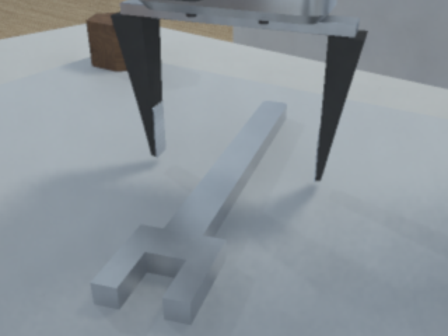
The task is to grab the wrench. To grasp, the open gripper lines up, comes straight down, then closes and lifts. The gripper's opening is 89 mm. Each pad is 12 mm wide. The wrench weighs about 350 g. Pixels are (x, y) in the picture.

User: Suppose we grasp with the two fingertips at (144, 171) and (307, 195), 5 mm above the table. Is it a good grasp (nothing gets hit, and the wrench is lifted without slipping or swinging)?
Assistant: Yes
